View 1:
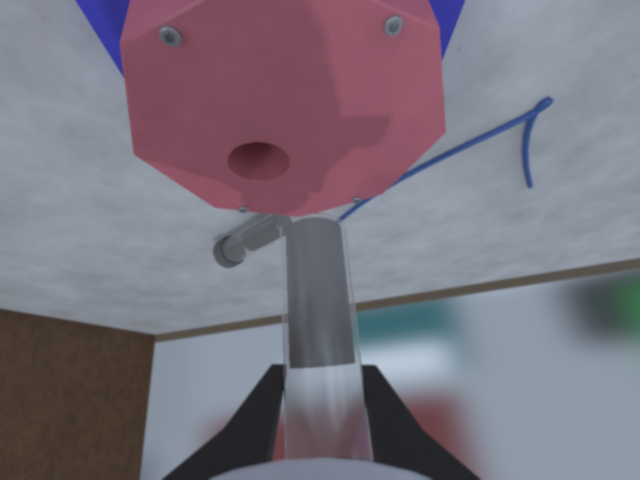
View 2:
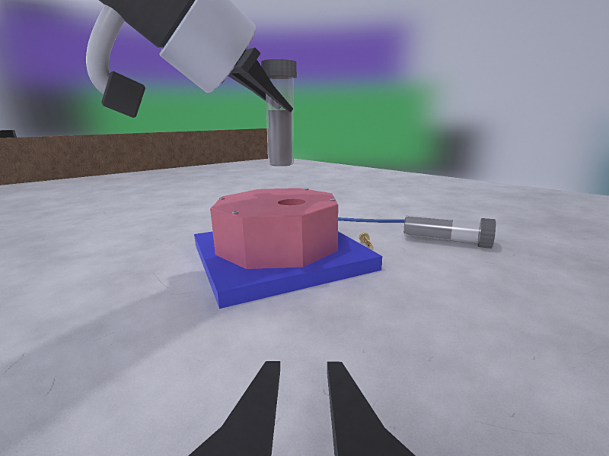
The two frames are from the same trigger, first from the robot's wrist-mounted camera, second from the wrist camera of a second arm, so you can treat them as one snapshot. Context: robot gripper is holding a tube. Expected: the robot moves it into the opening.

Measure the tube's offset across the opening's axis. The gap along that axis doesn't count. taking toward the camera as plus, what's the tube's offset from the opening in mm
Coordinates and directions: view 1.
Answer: +2.8 mm

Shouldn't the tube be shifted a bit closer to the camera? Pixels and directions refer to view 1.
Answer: No

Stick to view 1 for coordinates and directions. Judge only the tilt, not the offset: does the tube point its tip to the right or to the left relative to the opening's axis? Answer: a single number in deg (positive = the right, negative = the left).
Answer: 2

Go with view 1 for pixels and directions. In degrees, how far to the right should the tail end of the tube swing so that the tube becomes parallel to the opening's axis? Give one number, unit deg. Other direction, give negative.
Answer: 2
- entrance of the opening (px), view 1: (259, 163)
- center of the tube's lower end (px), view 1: (313, 226)
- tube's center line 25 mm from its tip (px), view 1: (317, 289)
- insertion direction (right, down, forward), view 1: [-0.11, -0.90, 0.43]
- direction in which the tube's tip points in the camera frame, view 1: [-0.08, -0.91, 0.41]
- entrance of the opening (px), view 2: (291, 202)
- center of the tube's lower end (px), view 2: (281, 164)
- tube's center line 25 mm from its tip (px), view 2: (280, 138)
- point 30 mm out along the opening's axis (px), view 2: (290, 170)
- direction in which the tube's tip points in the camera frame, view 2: [0.00, 0.94, 0.33]
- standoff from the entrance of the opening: 33.9 mm
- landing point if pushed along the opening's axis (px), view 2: (282, 198)
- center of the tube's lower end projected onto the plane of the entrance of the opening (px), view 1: (305, 157)

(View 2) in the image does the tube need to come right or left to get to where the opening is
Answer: right

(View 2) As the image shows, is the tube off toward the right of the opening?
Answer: No

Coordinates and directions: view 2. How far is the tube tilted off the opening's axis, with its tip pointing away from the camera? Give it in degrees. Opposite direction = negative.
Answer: 1

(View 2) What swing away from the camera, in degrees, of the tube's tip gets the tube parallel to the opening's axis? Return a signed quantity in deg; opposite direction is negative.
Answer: -1
